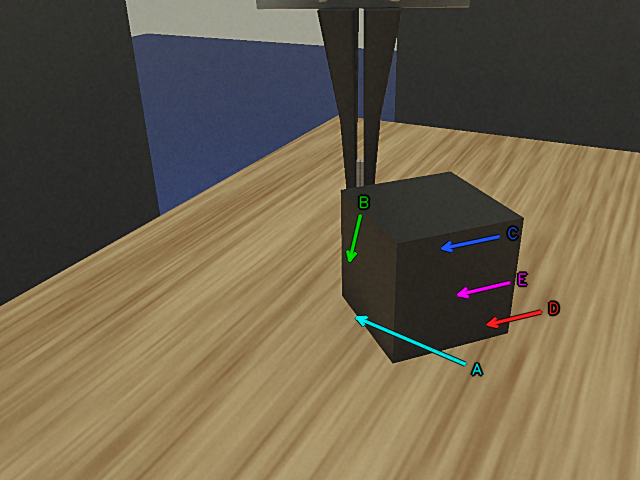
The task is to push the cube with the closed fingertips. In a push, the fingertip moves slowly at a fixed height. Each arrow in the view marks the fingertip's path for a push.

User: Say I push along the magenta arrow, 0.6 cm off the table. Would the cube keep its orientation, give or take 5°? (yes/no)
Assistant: yes
